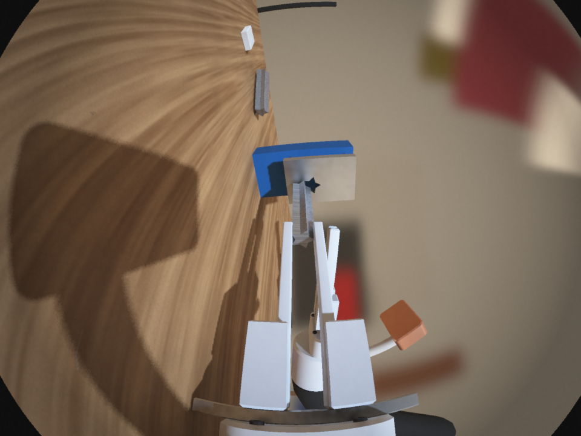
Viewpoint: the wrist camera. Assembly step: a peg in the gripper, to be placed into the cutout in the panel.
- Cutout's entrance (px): (311, 185)
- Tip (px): (300, 188)
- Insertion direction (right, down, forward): [0.02, -0.58, 0.81]
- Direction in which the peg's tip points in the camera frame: [0.00, -0.62, 0.78]
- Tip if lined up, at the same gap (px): (311, 186)
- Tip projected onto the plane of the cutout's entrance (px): (300, 186)
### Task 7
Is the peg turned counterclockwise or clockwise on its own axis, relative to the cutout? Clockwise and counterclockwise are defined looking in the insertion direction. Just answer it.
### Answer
Clockwise
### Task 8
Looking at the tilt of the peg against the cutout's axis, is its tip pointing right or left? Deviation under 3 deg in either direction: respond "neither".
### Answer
neither
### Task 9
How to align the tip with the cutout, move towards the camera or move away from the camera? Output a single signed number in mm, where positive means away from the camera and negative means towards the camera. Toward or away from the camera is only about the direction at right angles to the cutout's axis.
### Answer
-0.9
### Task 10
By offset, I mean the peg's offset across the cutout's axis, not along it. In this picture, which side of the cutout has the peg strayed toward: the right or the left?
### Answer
It has strayed toward the left.
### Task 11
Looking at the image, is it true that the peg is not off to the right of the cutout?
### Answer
Yes
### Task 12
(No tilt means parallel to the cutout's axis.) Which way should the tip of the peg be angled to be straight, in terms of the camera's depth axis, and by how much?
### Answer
Away from the camera, 3°
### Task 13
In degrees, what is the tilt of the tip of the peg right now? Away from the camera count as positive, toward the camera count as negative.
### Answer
-3°
